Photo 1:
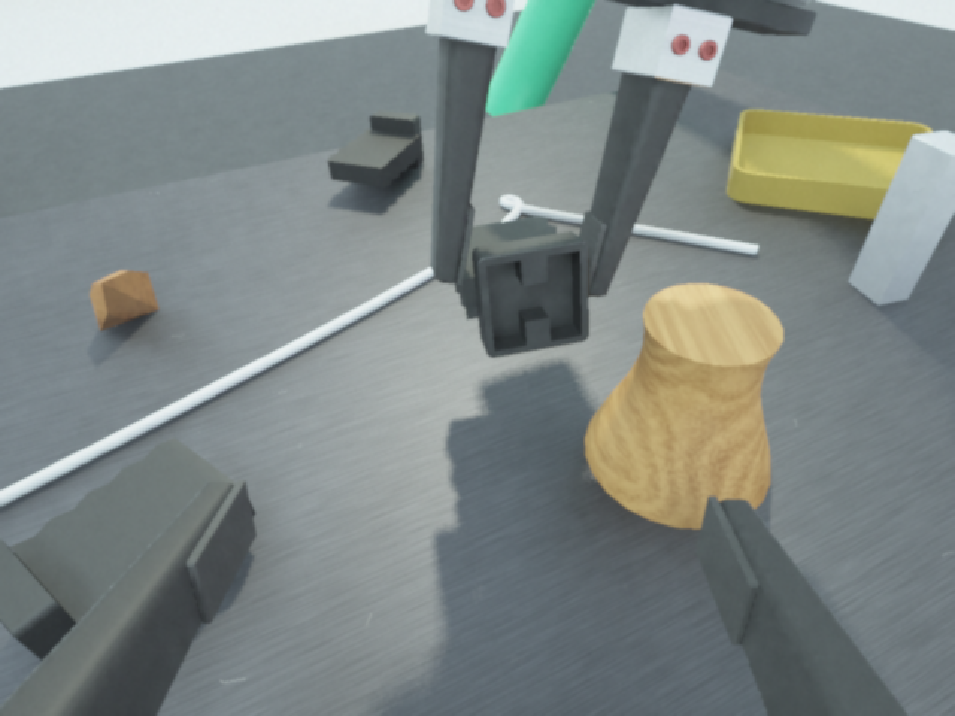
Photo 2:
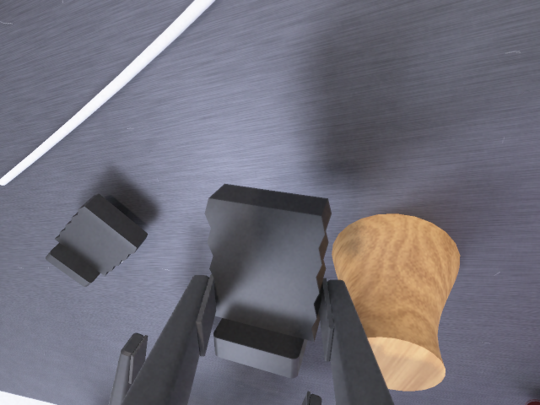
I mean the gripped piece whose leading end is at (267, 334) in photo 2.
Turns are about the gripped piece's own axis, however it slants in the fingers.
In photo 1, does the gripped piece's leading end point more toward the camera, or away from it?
toward
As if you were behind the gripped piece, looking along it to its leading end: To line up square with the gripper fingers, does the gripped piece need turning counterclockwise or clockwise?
counterclockwise
